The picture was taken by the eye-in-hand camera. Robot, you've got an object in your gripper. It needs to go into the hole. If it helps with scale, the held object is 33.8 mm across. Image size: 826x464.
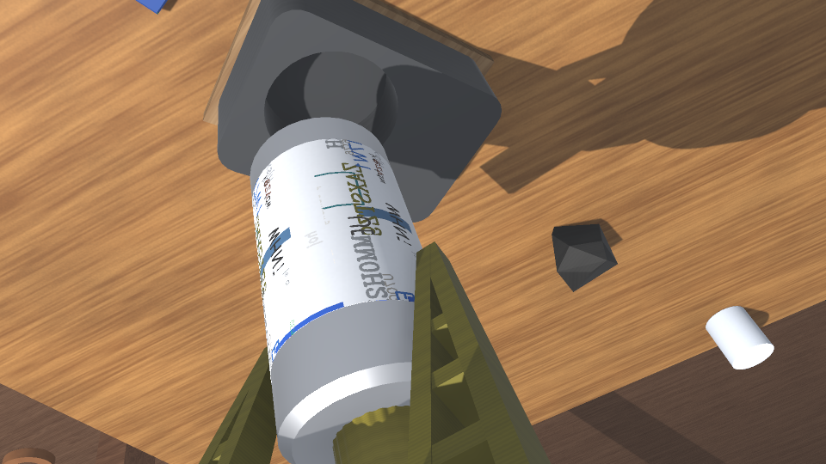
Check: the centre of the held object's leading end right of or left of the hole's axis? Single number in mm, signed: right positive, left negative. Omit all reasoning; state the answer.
-6.6
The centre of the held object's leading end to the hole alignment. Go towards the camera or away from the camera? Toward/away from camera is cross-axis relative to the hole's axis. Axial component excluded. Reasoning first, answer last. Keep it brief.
Leading end at (319, 171), hole at (332, 113)
Gap along the axis ≈ 39.4 mm
Pushed straight in, it lands at (305, 90)
Its miss has a component of 27.2 px towards the camera
Scale that way ≈ 2.93 px/mm
Offset = 27.2 / 2.93 = 9.3 mm
Answer: away
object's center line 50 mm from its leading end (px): (358, 329)
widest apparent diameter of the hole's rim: 134 px
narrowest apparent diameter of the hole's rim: 115 px
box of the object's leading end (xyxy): [258, 120, 378, 217]
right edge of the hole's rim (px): (397, 101)
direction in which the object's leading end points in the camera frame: [-0.25, -0.67, 0.70]
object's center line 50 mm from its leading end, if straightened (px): (348, 331)
